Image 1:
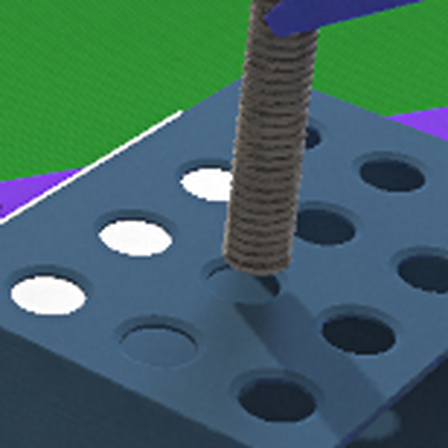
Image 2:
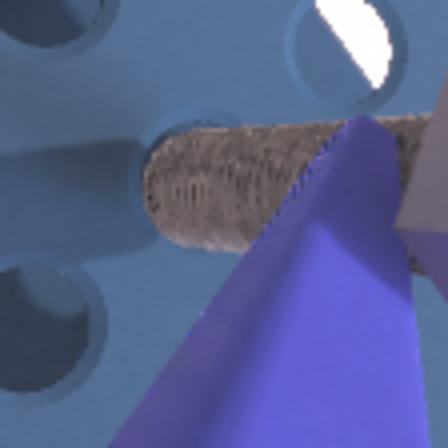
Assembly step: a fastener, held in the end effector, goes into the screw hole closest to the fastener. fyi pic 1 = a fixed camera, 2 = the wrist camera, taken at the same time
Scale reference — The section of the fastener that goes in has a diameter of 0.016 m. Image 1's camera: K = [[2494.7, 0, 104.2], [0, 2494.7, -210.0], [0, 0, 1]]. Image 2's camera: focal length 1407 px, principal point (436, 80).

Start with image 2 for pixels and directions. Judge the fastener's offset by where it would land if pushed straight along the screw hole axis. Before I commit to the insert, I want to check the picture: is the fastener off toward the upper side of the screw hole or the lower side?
It's off toward the lower side in the picture.
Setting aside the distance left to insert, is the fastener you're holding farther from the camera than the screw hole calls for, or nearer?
Nearer
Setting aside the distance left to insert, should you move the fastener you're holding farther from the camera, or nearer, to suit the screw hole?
Farther
